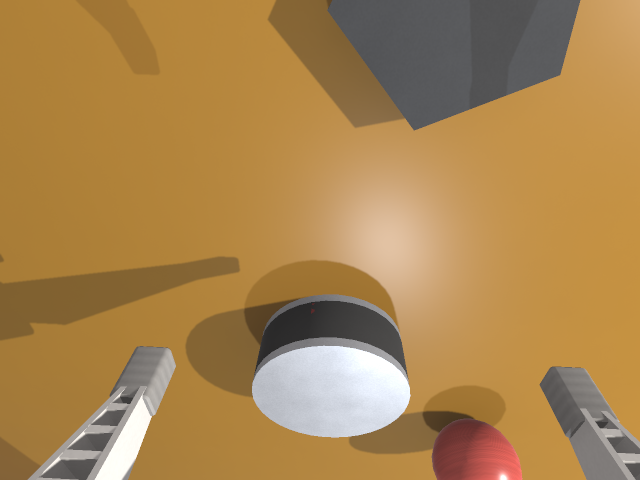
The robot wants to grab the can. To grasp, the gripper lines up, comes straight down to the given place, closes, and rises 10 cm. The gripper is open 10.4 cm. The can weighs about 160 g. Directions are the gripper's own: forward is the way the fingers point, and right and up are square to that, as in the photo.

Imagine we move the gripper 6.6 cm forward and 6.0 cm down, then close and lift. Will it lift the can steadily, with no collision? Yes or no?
No

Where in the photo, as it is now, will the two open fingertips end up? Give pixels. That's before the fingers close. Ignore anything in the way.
[244, 324] and [441, 333]
